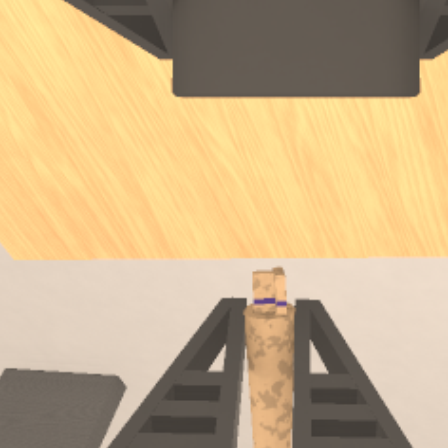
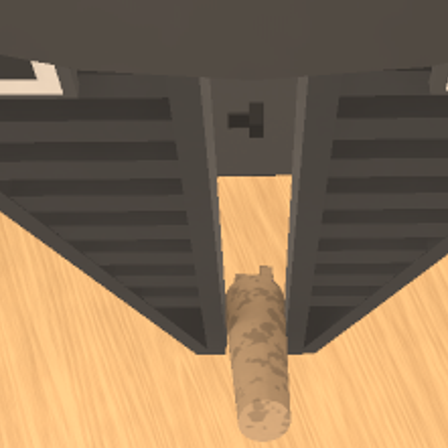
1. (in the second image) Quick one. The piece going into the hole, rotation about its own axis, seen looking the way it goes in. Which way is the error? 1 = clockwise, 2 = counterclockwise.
1
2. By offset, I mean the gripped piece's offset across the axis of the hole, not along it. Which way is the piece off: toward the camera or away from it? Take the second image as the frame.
Away from the camera, 12.6 mm.
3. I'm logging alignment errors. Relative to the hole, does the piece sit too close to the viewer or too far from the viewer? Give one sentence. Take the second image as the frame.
It sits too far from the viewer.
